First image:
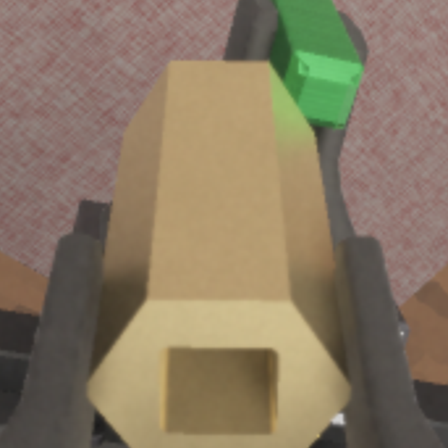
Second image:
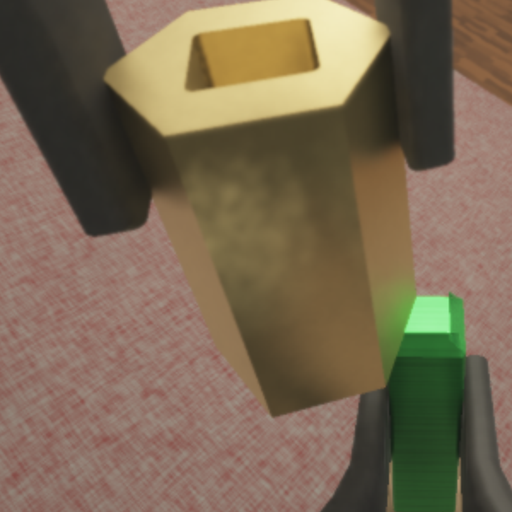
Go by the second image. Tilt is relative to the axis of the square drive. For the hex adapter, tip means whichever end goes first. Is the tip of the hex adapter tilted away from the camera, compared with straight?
Yes
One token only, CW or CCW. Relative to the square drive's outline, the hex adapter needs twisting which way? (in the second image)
CW
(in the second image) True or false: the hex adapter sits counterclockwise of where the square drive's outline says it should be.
True.
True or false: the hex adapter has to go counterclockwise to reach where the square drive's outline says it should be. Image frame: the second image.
False.
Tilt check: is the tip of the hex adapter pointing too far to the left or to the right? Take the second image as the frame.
right
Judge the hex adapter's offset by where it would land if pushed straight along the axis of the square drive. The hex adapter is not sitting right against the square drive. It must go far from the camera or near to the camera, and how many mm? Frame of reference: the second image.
Far from the camera, by 3.3 mm.
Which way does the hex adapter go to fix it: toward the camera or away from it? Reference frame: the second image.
Away from the camera, 3.3 mm.
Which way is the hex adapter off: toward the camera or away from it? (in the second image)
Toward the camera, 3.3 mm.
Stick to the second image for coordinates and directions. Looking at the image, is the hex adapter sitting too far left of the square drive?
Yes
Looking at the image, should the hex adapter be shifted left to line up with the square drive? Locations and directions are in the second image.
No
